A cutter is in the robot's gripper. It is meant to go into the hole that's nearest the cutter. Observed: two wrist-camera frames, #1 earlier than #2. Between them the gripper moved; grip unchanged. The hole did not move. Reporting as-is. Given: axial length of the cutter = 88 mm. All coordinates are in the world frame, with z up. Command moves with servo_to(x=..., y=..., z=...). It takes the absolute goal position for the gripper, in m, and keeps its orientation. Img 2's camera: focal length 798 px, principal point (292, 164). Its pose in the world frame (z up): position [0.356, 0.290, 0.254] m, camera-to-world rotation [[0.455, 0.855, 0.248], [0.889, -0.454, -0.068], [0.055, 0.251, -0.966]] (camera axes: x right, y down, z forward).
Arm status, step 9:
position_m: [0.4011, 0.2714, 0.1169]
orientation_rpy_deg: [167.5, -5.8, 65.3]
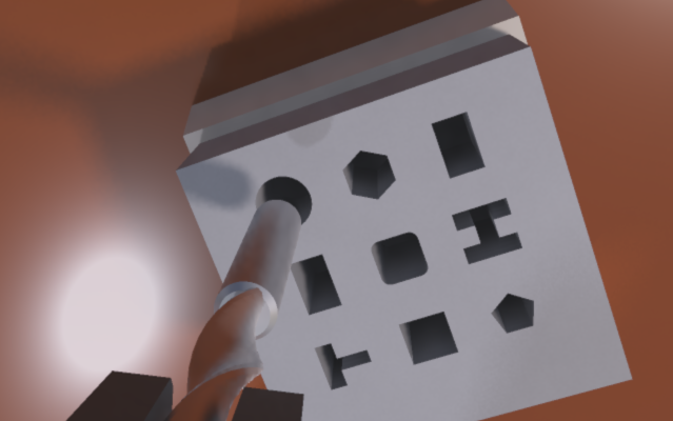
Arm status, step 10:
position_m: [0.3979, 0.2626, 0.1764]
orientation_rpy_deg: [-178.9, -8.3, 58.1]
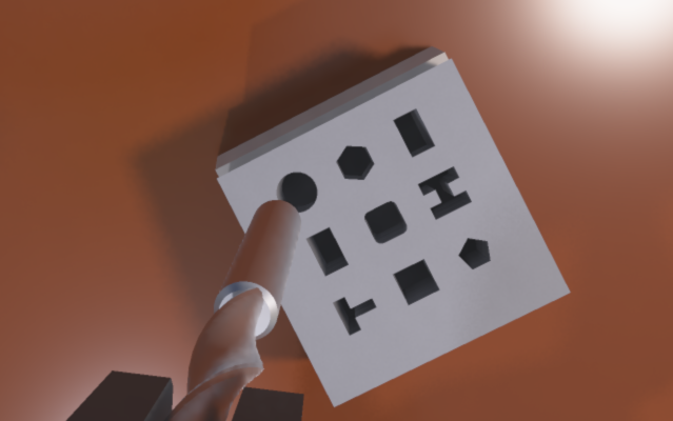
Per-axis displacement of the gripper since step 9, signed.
[-0.0032, -0.0088, 0.0595]
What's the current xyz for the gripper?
[0.3979, 0.2626, 0.1764]
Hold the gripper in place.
servo_to(x=0.3979, y=0.2626, z=0.1764)
